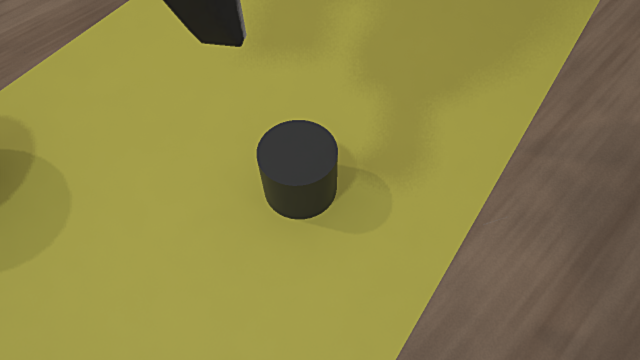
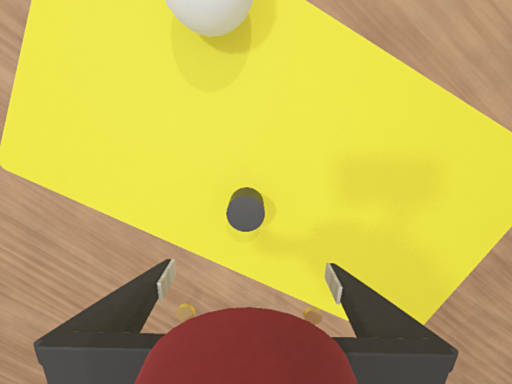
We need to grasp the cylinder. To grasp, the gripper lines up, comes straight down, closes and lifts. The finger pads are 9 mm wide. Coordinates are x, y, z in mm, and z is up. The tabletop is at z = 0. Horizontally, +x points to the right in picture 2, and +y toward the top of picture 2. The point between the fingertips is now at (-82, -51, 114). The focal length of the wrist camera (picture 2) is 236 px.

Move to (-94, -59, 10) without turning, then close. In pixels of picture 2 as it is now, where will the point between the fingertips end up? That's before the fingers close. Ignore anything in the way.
(239, 210)

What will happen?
It's held firmly, and lifts cleanly.

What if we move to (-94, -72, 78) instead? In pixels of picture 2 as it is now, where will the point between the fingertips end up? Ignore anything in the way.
(233, 263)

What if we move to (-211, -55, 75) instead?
(58, 239)

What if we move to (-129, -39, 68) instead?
(182, 213)

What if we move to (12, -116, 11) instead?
(345, 263)

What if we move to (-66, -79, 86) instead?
(275, 279)

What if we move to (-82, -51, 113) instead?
(250, 267)

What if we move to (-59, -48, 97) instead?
(290, 246)

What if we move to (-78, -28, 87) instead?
(258, 207)
